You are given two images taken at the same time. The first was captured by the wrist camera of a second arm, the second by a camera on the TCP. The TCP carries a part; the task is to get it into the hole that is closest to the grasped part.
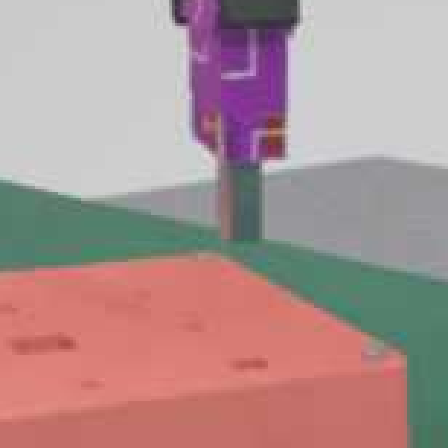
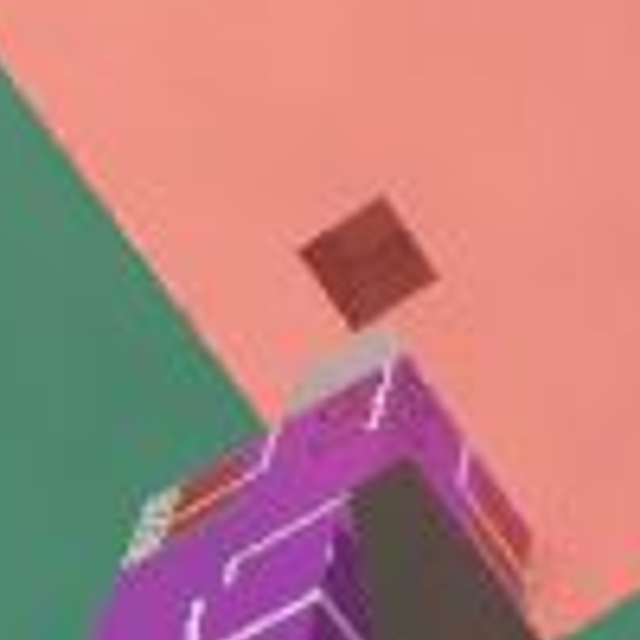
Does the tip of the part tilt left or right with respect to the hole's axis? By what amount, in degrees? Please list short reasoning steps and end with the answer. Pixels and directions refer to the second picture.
Tip at [374, 386]
20 mm back along its center line: [327, 562]
If it were straight, that would be at [381, 529]
The difference has a component of 55.5 px left
At about 21.56 px/mm, that's 55.5 / 21.56 = 2.6 mm
Its rear end leans asin(2.6 / 20) = 7° that way, so its tip points right
Answer: 7° right
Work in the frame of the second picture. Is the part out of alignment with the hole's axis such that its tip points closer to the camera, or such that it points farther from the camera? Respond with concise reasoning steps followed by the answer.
Tip at [374, 386]
20 mm back along its center line: [327, 562]
If it were straight, that would be at [381, 529]
The difference has a component of 31.7 px farther from the camera
At about 19.9 px/mm, that's 31.7 / 19.9 = 1.6 mm
Its rear end leans asin(1.6 / 20) = 5° that way, so its tip points closer to the camera
Answer: Closer
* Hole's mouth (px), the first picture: [248, 364]
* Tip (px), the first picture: [239, 238]
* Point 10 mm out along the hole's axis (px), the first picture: [244, 308]
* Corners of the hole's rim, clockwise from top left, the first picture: [225, 362], [258, 358], [271, 366], [237, 371]
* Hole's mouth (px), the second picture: [368, 264]
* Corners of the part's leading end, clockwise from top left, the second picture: [299, 369], [388, 317], [448, 402], [360, 453]
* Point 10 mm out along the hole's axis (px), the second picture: [370, 315]
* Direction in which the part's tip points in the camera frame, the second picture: [0.13, -0.49, 0.86]
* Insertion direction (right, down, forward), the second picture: [0.00, -0.42, 0.91]
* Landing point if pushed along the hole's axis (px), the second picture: [368, 264]
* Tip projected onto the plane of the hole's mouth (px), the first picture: [248, 364]
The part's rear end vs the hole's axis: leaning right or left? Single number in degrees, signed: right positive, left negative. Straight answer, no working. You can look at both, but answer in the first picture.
+3
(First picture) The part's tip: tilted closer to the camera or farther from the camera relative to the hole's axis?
Farther
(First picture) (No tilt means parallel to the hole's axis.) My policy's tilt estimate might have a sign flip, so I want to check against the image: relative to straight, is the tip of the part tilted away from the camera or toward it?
The tip is tilted away from the camera.
